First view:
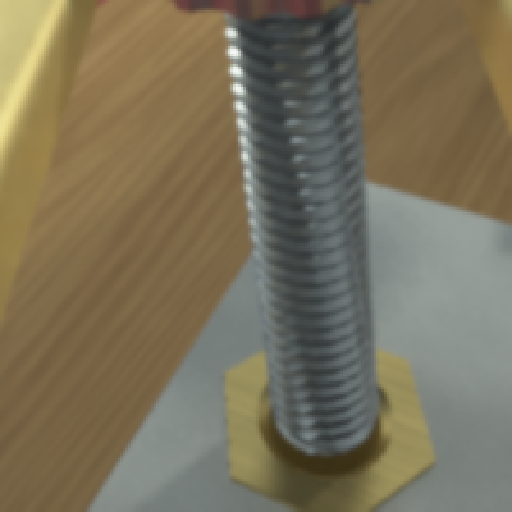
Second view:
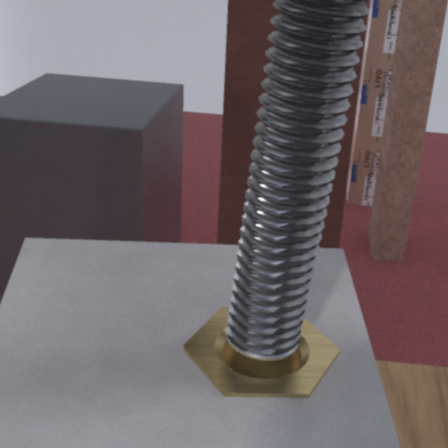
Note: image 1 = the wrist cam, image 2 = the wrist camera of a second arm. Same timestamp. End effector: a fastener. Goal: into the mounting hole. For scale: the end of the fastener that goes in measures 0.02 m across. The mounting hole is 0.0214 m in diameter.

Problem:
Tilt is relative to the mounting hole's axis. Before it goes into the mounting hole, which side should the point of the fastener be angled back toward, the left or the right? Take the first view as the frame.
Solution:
It should be angled back toward the left.
